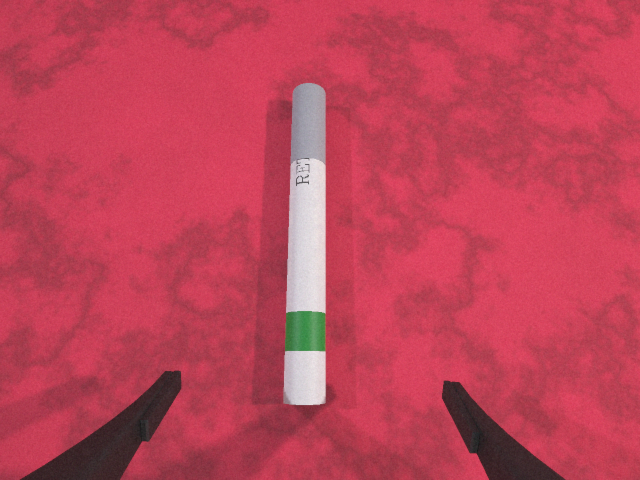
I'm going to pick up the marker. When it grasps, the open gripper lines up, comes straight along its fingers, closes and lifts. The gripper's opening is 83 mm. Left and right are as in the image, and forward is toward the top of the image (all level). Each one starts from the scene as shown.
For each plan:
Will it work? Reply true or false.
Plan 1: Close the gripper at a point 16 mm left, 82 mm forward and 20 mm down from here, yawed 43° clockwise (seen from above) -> false
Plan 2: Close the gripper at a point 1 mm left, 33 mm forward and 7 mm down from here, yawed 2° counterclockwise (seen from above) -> false
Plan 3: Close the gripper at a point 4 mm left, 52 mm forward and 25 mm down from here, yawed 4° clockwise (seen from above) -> true
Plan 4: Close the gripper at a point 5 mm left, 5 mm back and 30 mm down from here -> true
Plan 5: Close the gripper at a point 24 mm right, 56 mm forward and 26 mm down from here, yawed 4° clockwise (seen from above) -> true
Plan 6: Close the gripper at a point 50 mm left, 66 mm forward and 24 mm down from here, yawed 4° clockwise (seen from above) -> false
